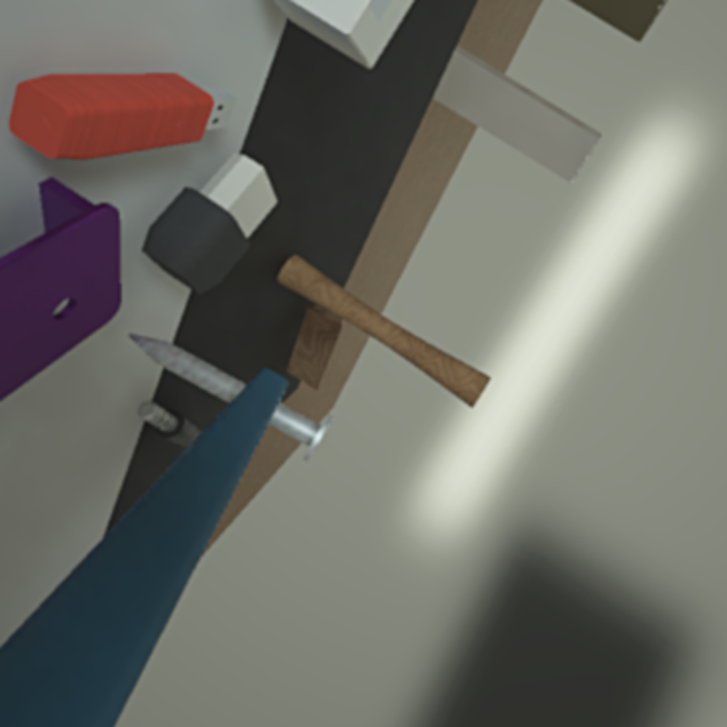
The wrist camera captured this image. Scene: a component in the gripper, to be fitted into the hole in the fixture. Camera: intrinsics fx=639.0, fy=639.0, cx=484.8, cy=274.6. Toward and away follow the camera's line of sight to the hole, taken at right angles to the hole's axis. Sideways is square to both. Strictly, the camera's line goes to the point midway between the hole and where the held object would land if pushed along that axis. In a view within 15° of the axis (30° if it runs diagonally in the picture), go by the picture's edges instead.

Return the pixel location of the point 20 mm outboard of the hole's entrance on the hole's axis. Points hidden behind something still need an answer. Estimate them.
(145, 361)
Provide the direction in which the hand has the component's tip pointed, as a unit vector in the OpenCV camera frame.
[-0.86, -0.50, -0.06]
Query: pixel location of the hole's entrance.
(65, 308)
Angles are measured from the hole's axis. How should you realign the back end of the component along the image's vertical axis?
Tilt it down
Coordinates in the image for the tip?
(129, 334)
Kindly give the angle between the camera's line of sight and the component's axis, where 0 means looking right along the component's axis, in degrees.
71°
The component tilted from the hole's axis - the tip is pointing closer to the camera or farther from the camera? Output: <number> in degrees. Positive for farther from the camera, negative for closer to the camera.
-5
